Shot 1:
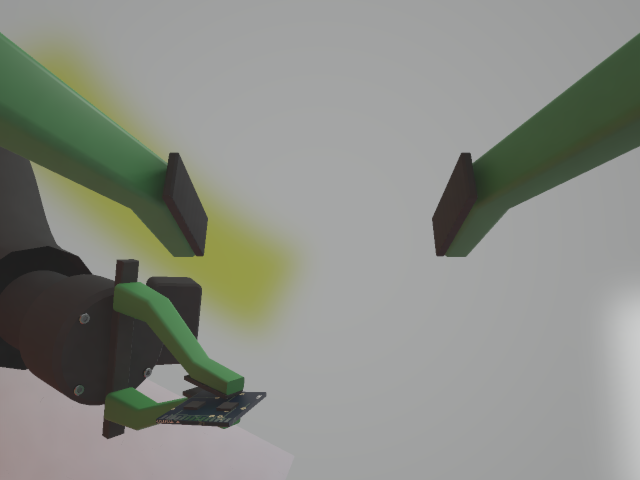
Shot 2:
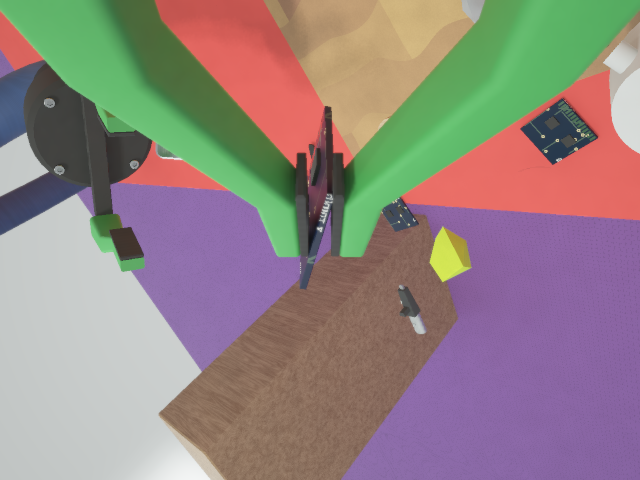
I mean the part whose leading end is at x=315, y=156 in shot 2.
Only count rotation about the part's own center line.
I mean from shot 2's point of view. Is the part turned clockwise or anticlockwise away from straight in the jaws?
Clockwise

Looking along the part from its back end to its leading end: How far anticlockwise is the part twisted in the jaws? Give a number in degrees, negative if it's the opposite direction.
-12
